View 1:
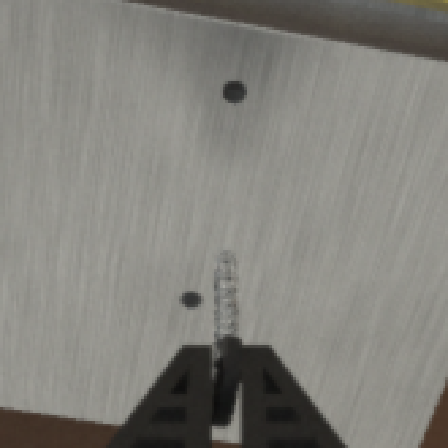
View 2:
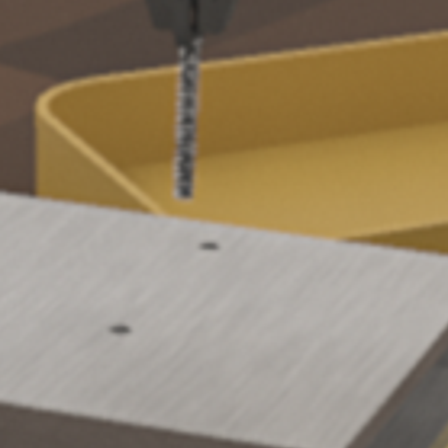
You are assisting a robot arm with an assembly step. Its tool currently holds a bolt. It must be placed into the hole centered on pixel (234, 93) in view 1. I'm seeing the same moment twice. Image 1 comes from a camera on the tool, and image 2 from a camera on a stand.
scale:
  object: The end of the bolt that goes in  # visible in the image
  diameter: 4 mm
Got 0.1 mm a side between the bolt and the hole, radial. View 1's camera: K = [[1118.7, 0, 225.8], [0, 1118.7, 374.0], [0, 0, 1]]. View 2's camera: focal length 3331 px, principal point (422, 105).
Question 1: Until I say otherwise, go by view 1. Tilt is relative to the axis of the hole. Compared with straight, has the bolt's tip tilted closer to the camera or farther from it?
Farther from the camera.
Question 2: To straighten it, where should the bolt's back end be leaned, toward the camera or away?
It should be leaned away from the camera.
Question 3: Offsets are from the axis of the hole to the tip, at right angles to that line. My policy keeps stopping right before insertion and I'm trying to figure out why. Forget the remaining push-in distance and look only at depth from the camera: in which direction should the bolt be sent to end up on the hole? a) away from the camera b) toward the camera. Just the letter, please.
b
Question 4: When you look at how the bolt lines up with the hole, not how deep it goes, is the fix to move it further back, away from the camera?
No
